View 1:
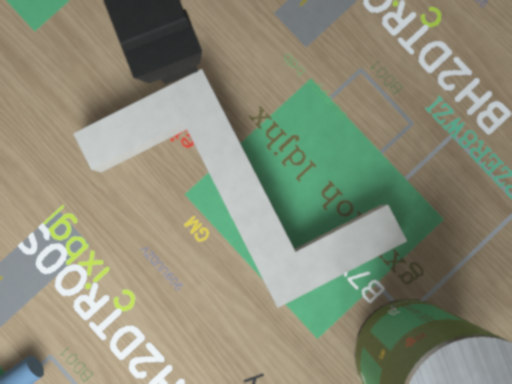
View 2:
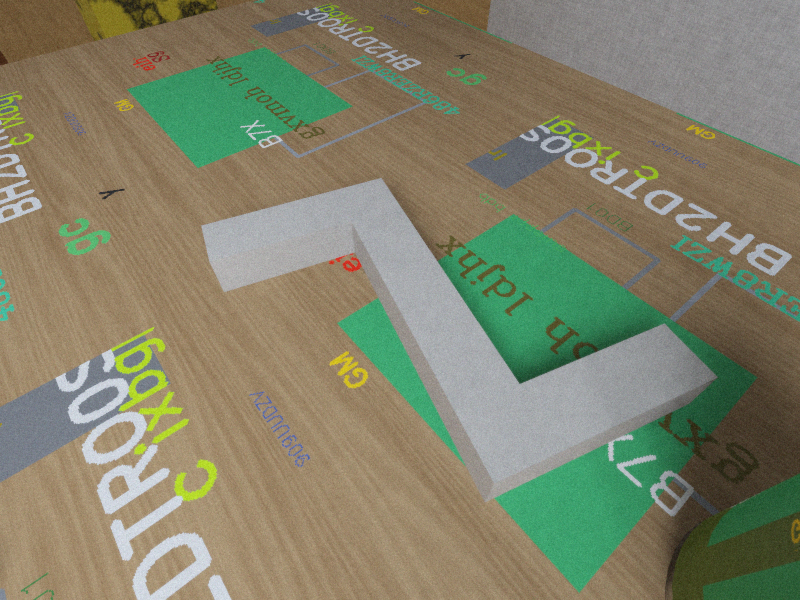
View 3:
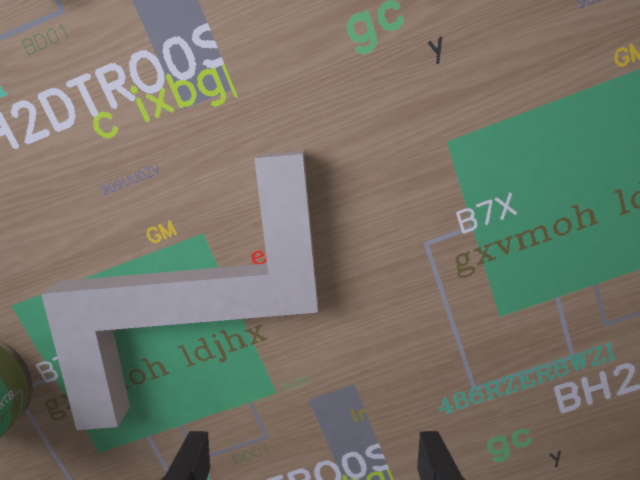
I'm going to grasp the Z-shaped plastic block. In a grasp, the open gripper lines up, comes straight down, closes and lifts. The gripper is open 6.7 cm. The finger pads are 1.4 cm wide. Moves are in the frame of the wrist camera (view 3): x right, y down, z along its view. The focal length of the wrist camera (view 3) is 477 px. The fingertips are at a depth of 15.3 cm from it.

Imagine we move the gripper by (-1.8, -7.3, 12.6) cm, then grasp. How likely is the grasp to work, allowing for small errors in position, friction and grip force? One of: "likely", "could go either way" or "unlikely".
likely
